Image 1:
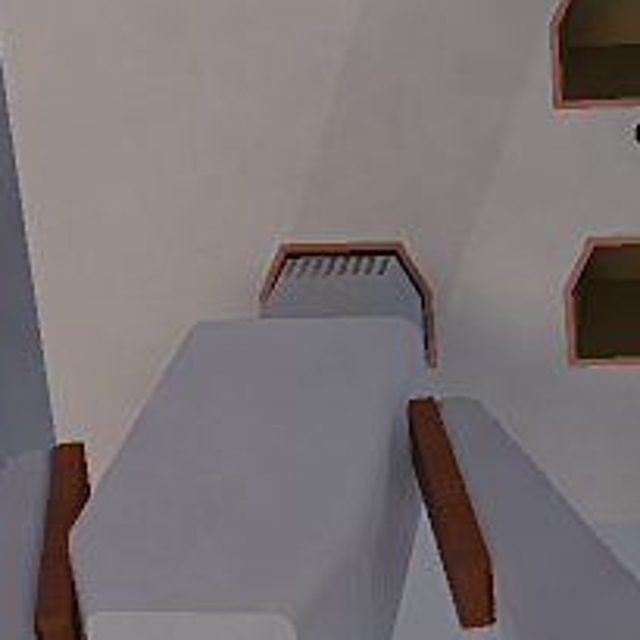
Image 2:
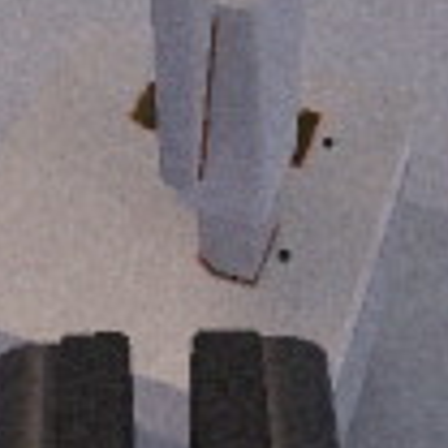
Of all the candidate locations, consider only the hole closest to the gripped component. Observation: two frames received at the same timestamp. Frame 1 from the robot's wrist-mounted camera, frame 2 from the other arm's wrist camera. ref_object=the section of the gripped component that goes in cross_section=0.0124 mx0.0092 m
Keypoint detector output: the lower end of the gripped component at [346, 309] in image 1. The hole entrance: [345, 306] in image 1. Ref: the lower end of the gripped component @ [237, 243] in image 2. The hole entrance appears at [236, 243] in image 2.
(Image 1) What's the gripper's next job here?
It's lined up and straight, so guide it straight in.

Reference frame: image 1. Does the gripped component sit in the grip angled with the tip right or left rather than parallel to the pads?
Right
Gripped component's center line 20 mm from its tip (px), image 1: [301, 423]
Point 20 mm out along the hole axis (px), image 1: [301, 419]
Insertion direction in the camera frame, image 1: [0.16, -0.29, 0.94]
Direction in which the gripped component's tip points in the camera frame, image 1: [0.16, -0.29, 0.94]
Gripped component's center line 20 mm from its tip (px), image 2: [236, 155]
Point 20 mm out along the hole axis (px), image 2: [234, 156]
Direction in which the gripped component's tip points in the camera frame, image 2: [0.06, 0.62, 0.78]
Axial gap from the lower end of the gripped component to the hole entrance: 0 mm
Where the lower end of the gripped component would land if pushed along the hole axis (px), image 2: [237, 243]
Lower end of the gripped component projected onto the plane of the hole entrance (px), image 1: [346, 308]
